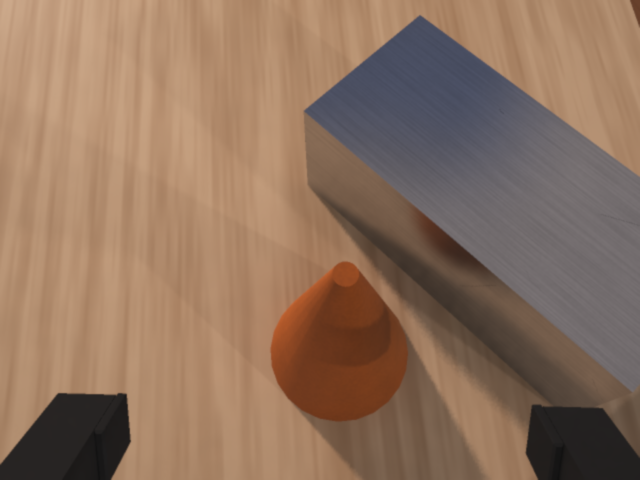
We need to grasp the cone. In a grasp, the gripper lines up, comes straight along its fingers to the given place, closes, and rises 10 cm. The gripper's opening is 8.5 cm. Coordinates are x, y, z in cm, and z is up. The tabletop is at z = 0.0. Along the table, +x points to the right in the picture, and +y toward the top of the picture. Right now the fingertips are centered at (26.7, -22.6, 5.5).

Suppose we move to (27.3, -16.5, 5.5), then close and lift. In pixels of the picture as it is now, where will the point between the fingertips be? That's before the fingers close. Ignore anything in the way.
(349, 173)

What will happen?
The fingers miss it, and close on air.

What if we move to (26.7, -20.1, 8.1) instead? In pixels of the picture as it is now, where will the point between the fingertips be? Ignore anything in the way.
(327, 269)

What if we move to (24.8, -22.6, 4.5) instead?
(243, 428)

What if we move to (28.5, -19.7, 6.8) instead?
(410, 275)

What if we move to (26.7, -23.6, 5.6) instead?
(327, 472)

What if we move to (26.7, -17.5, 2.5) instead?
(326, 253)

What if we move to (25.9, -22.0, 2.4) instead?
(293, 412)
